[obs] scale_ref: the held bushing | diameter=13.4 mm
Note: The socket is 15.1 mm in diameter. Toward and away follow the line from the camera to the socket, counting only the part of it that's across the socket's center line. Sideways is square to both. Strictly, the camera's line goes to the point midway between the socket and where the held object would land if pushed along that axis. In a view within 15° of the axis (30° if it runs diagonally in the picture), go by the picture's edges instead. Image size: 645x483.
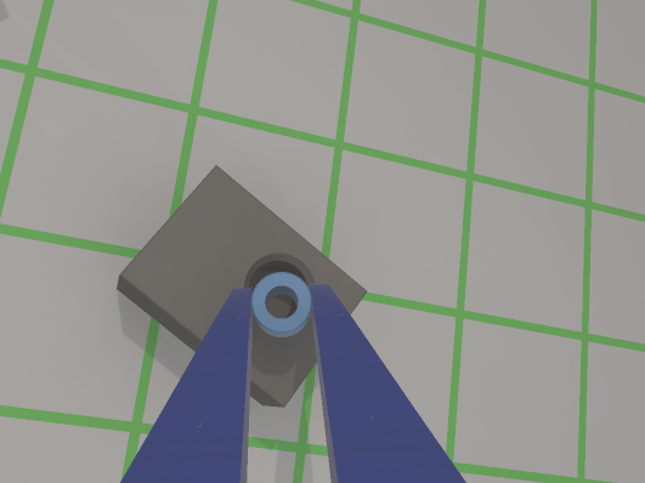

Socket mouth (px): [280, 289]
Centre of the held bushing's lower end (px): [281, 309]
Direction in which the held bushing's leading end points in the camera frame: [-0.01, 0.18, 0.98]
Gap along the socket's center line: 1.9 mm
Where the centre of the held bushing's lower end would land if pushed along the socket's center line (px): [279, 310]
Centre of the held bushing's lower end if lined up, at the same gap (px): [282, 288]
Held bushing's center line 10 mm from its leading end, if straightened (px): [293, 304]
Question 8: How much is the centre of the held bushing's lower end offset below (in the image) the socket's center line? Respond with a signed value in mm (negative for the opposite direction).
4.4
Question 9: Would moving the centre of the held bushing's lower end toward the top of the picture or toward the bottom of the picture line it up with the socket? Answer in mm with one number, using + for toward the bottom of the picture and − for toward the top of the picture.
-4.4
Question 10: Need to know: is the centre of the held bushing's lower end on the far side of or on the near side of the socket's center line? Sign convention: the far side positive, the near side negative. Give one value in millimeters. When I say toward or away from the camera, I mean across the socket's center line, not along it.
-2.5
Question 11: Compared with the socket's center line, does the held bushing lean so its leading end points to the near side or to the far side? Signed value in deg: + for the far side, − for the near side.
14.0
